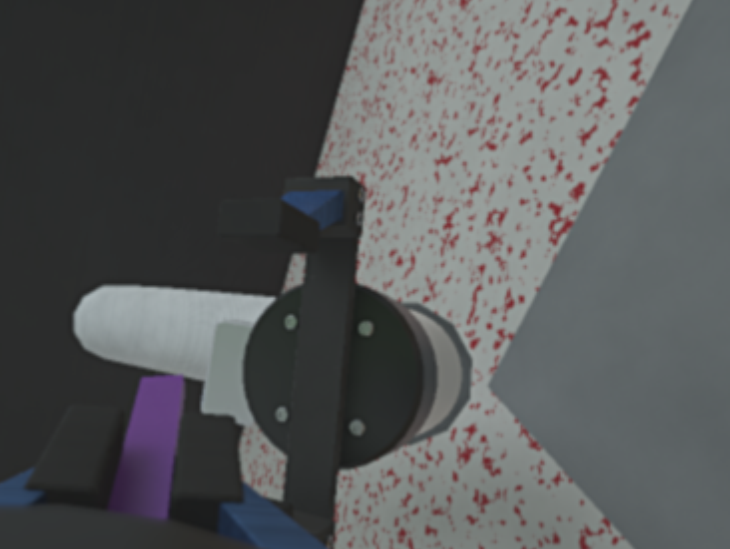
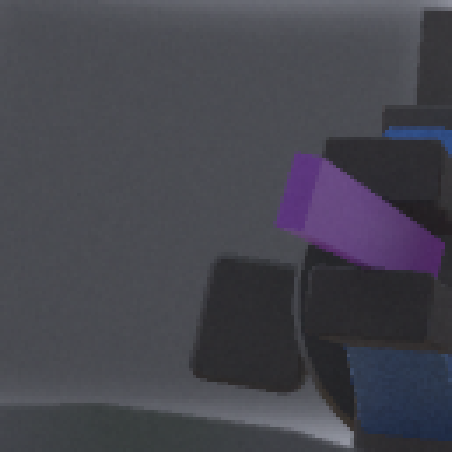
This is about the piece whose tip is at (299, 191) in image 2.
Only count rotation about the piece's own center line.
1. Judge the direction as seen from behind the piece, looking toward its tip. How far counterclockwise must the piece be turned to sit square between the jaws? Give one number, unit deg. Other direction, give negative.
-10
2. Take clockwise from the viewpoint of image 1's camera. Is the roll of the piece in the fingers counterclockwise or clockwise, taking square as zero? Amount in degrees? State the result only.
10 degrees counterclockwise
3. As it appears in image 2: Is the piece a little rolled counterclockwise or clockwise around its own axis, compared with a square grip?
Clockwise
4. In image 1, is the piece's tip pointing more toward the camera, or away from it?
Away
